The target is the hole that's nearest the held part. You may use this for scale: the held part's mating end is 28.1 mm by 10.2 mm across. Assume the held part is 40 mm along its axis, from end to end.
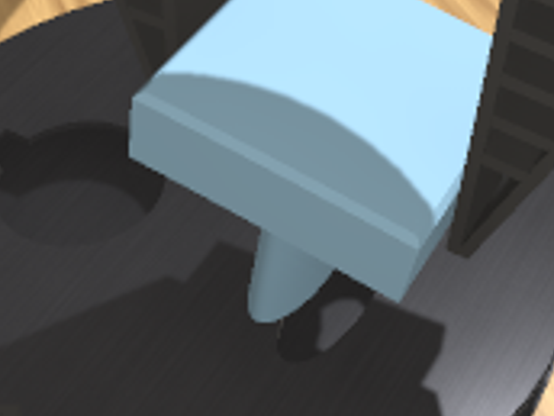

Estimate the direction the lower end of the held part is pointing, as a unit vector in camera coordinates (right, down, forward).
[-0.16, 0.50, 0.85]

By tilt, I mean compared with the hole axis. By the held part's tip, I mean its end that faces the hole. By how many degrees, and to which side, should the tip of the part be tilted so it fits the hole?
8° to the right

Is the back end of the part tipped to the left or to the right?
right

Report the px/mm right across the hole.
6.4

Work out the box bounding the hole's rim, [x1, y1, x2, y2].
[276, 236, 385, 362]

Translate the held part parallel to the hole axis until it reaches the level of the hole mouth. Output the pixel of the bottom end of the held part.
(301, 285)

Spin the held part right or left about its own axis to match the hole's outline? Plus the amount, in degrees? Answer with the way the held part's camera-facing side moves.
1 degree left

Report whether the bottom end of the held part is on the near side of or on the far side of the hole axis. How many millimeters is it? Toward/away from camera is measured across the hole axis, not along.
2.0 mm to the far side

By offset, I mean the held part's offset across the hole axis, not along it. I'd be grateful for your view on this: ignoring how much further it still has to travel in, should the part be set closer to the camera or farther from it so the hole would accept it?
closer

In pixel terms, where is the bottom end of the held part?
(302, 257)

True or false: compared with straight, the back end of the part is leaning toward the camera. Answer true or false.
true

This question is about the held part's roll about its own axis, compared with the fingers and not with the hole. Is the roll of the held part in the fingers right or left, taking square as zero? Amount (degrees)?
0 degrees

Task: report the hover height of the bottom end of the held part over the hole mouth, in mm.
6.8

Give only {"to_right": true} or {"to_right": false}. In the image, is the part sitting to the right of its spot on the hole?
{"to_right": false}

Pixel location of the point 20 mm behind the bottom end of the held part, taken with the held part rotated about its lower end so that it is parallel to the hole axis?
(305, 164)

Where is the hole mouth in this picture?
(332, 296)
